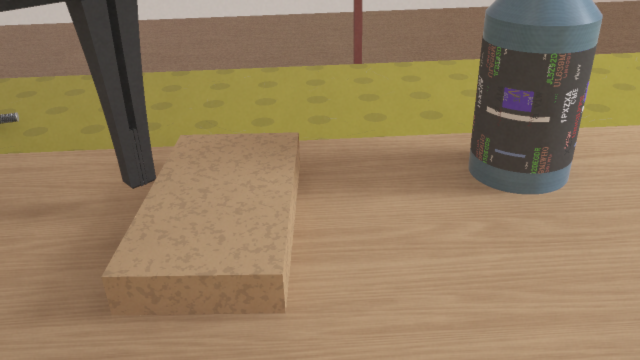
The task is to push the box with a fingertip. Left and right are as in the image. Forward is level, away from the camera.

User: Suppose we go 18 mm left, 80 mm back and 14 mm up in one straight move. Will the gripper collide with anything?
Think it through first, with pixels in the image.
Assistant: Path of the gripper's tip: (140, 182) to (47, 241)
Height above the table: 21 mm to 35 mm
Nothing is in the way.
Answer: No.
